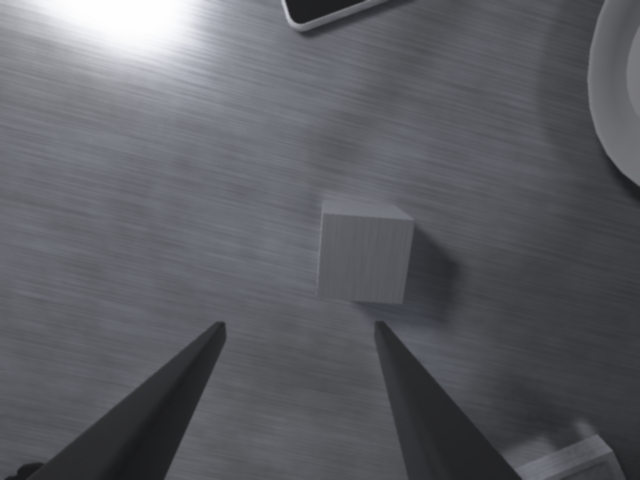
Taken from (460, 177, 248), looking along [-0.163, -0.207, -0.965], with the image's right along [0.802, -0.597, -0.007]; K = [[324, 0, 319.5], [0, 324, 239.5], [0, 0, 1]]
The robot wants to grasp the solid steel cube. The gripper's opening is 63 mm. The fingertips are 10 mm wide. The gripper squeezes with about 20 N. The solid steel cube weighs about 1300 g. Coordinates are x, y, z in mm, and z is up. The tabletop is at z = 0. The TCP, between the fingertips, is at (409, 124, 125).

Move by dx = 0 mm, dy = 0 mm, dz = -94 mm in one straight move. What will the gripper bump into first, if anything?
The solid steel cube

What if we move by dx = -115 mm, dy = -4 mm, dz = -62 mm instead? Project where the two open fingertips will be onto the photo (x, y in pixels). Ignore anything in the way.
(126, 375) and (220, 375)

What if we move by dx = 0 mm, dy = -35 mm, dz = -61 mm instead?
(290, 319) and (391, 318)
